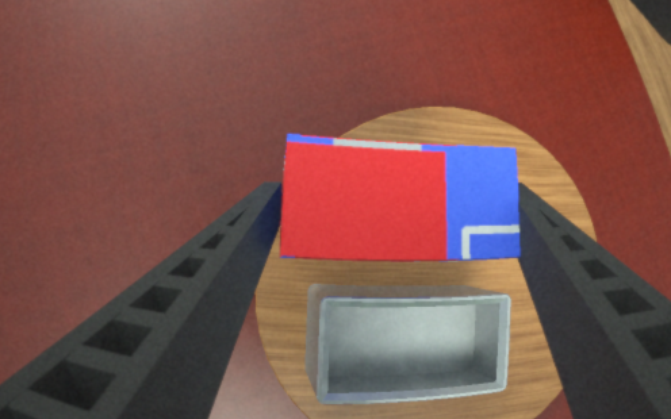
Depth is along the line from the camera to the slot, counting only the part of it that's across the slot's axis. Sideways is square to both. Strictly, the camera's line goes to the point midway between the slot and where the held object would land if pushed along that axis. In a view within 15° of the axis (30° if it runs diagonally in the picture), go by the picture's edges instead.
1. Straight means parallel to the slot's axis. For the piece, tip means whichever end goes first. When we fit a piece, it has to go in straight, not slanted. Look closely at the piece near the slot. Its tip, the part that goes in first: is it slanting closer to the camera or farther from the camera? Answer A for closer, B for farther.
B

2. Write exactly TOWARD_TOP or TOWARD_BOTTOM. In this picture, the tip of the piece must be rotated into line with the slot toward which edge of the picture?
TOWARD_TOP

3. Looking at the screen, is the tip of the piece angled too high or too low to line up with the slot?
Too low

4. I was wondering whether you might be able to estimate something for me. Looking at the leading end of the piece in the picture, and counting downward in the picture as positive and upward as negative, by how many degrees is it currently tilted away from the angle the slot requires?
+2.4°

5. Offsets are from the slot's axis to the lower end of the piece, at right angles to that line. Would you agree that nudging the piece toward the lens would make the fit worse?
Yes

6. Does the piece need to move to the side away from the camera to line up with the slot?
Yes

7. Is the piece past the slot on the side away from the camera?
No

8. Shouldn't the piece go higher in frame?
No

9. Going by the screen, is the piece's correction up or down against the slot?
The correction is down on the screen.
